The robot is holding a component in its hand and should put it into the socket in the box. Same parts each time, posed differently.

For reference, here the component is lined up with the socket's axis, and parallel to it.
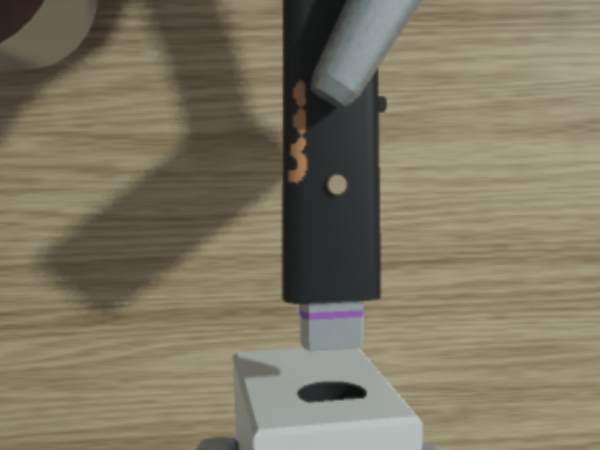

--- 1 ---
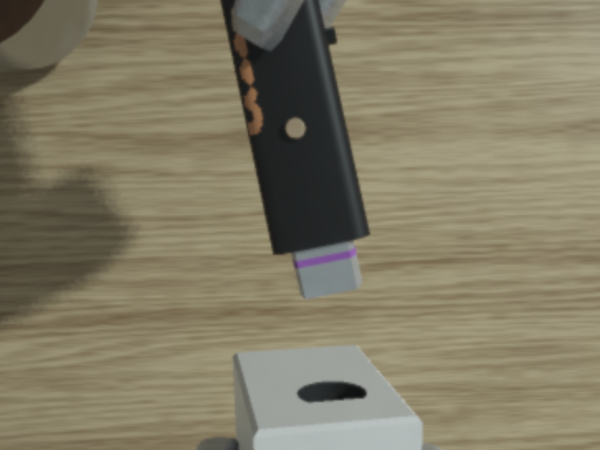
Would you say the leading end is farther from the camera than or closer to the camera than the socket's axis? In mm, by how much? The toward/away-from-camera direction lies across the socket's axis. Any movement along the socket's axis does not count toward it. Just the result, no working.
Farther, 2 mm
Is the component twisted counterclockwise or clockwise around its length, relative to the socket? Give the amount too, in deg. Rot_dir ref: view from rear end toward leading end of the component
Clockwise, 12.9°
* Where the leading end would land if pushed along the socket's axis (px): (332, 388)

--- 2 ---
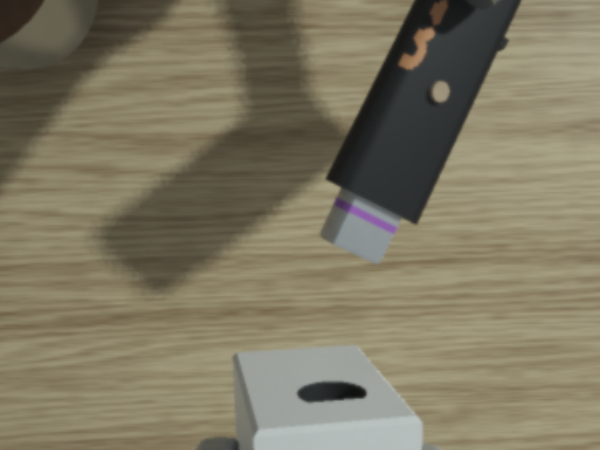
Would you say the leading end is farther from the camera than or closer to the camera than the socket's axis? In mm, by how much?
Closer, 2 mm
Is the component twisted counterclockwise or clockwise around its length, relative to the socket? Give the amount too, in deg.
Counterclockwise, 11.4°
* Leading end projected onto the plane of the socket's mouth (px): (348, 398)

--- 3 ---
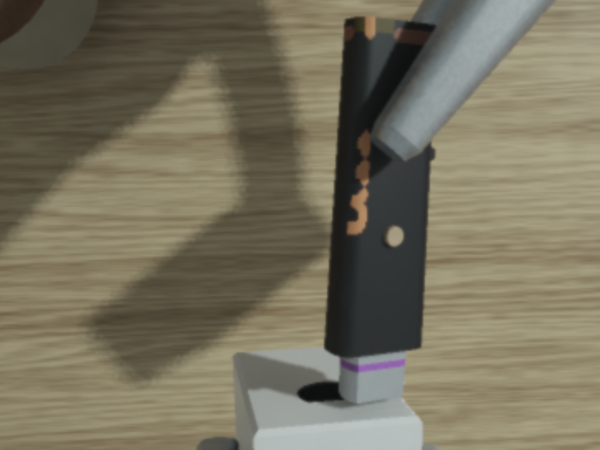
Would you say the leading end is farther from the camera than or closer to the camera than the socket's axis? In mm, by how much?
Closer, 3 mm
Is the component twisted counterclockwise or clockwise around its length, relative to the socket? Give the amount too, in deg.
Counterclockwise, 15.5°
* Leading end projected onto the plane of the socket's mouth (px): (370, 402)

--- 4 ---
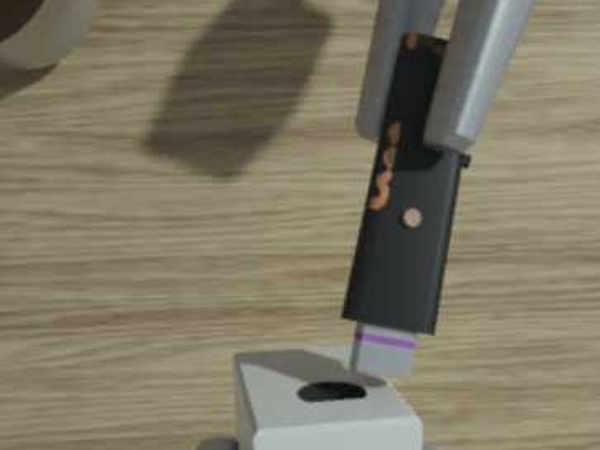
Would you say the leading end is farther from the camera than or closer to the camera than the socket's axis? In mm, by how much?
Farther, 1 mm
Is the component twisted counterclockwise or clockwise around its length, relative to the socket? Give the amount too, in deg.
Clockwise, 8.6°
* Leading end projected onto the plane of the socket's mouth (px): (378, 389)

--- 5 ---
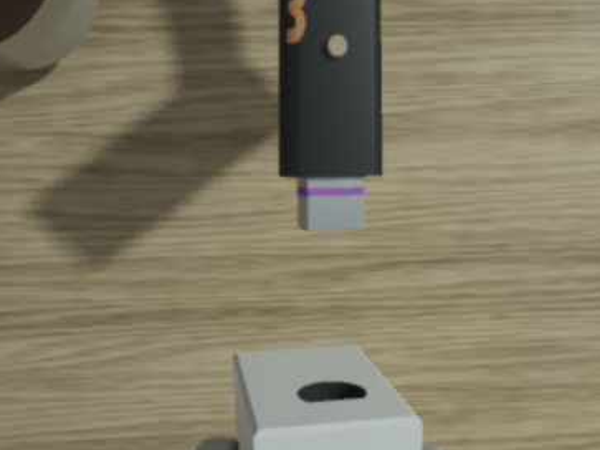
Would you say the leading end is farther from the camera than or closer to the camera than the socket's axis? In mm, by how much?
0 mm
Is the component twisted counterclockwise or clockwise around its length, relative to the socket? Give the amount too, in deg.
Counterclockwise, 2.0°
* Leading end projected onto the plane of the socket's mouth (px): (331, 392)

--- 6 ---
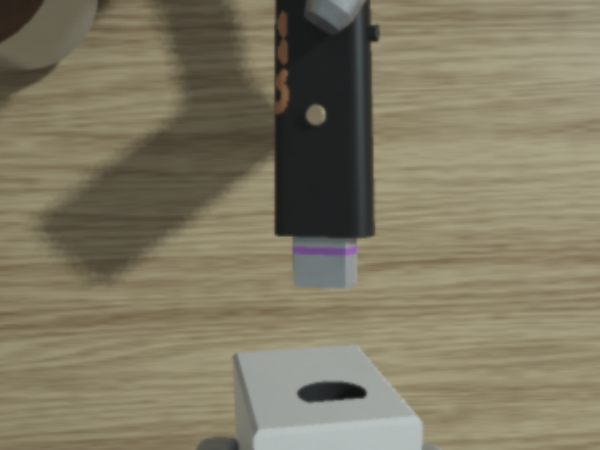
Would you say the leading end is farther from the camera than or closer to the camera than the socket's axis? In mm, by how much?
Farther, 1 mm
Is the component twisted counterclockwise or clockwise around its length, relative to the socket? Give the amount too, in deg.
Clockwise, 28.2°
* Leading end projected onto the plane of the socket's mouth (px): (325, 389)

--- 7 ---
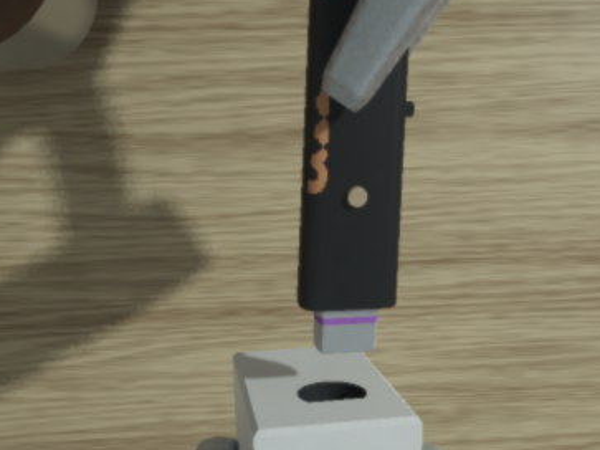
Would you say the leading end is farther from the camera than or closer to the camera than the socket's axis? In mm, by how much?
Farther, 1 mm
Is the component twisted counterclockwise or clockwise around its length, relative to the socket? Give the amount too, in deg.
Clockwise, 1.5°
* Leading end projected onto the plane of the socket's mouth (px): (344, 390)
